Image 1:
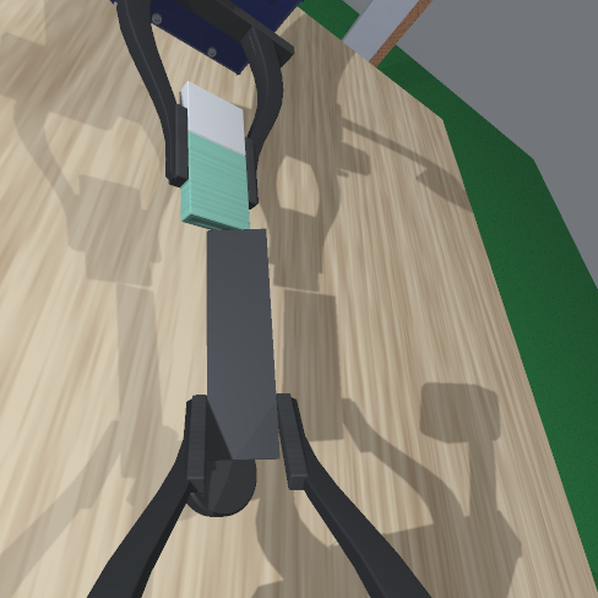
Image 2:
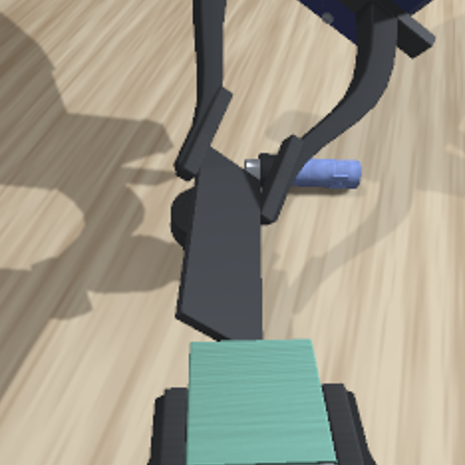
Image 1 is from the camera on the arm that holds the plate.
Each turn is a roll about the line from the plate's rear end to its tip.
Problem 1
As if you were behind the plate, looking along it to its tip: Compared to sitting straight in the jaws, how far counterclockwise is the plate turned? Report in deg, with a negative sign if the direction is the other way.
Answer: 2
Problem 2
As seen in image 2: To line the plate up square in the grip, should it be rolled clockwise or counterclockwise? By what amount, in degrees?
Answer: 2° counterclockwise
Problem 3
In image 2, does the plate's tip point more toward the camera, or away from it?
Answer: toward
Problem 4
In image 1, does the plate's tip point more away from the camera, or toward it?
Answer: away
